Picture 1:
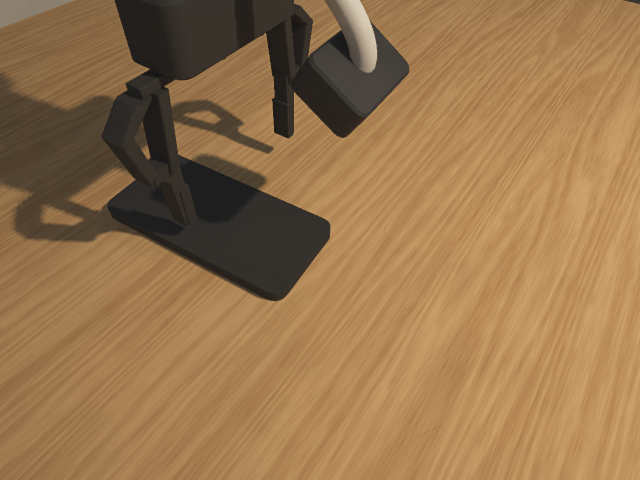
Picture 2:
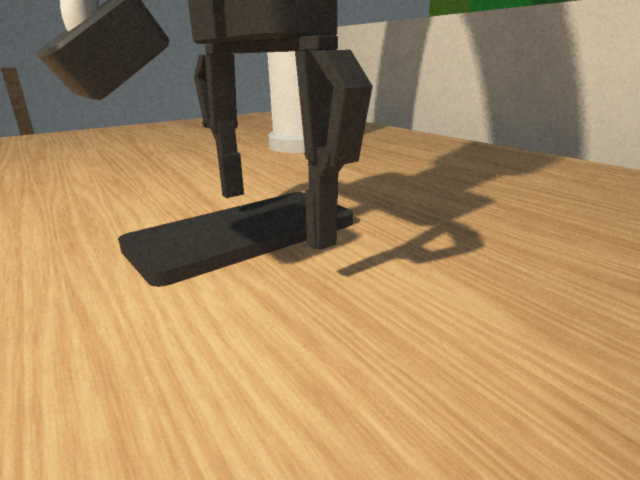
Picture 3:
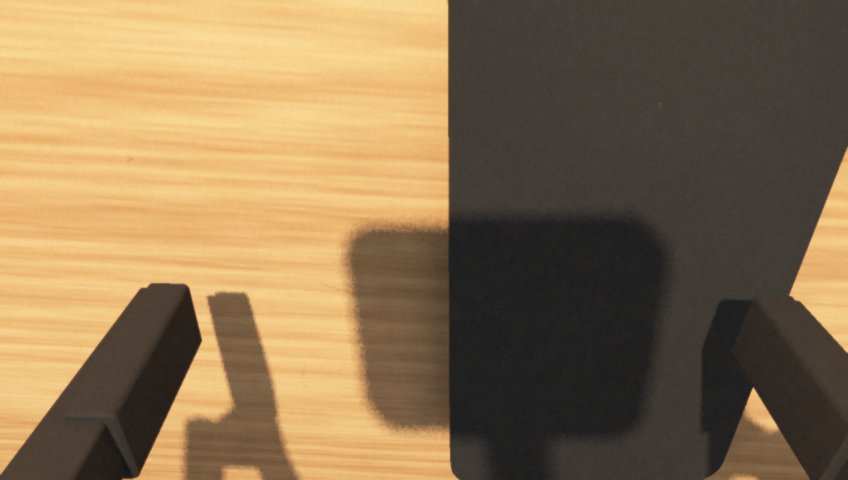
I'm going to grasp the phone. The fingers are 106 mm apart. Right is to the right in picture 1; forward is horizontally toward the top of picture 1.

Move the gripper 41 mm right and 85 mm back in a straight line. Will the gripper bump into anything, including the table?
No
